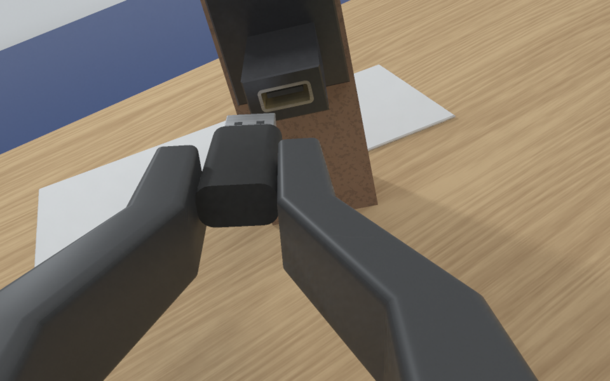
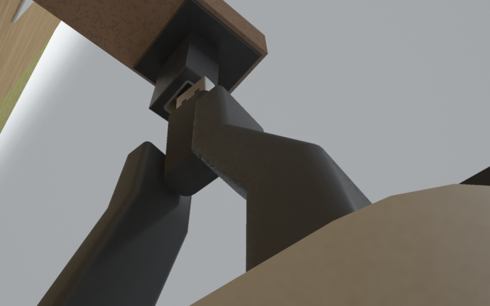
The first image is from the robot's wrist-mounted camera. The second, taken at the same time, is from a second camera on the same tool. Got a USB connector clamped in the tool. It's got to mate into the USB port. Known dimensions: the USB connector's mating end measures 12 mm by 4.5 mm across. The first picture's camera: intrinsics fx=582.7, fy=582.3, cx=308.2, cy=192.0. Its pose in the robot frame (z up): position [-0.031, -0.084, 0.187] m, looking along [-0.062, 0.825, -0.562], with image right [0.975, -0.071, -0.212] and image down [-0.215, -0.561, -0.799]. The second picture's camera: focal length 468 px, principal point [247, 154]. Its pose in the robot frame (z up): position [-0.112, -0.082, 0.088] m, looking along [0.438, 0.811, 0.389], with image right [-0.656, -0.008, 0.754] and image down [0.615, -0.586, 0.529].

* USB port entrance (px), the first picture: [285, 96]
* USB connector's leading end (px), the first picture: [251, 122]
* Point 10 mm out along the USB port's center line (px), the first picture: [285, 114]
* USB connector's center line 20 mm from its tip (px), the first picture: [245, 158]
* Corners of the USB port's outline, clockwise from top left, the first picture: [260, 93], [306, 83], [310, 99], [265, 109]
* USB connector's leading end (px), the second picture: [195, 91]
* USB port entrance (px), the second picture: [182, 99]
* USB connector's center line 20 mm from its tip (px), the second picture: [195, 127]
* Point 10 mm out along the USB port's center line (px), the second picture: [179, 114]
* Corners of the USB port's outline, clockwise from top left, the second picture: [187, 82], [199, 90], [177, 115], [165, 107]
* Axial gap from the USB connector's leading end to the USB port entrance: 0.90 cm
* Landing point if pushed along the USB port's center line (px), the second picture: [197, 79]
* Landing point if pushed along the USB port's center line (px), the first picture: [253, 106]
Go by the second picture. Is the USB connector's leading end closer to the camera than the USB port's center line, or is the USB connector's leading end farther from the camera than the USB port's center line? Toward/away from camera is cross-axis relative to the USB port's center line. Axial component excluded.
Closer
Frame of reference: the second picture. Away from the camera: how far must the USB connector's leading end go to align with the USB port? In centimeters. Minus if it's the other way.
0.81
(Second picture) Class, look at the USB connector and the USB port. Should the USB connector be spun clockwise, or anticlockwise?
anticlockwise
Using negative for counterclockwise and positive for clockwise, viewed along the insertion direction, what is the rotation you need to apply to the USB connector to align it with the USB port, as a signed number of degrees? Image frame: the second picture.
-10°
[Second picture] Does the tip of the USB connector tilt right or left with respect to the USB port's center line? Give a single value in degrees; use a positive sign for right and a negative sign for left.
-4
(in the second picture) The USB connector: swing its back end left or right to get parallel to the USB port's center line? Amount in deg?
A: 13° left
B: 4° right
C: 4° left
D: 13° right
C
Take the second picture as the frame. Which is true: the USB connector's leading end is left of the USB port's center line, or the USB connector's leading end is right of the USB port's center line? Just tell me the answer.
Right
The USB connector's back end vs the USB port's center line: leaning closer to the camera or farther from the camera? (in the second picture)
Farther
